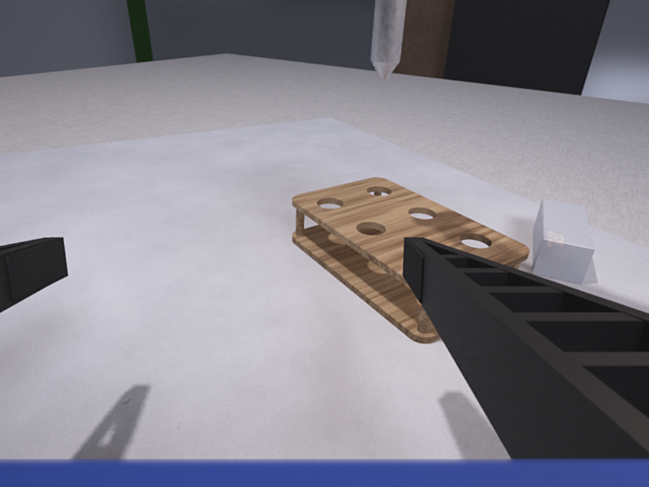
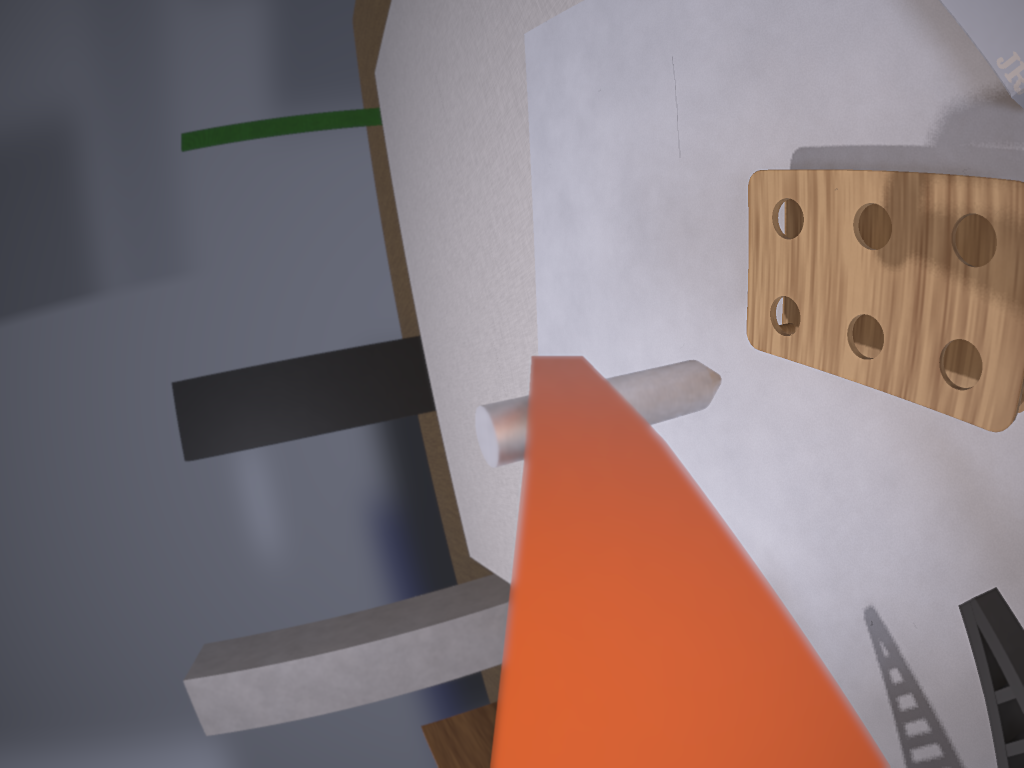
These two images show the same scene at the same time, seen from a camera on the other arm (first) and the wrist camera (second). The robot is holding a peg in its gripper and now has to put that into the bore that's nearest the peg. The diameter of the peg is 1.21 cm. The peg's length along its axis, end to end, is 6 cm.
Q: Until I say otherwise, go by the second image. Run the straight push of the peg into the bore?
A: Yes. It's lined up and straight, so push it straight in.
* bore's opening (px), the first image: (371, 228)
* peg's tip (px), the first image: (383, 78)
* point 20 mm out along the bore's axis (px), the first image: (374, 191)
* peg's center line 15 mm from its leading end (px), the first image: (387, 40)
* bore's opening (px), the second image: (865, 337)
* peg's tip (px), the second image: (717, 379)
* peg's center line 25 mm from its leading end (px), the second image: (635, 400)
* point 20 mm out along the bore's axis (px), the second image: (833, 345)
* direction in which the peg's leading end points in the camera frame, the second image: [0.91, -0.19, 0.36]
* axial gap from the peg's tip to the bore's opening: 71.7 mm
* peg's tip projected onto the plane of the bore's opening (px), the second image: (864, 339)
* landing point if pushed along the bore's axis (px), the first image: (369, 228)
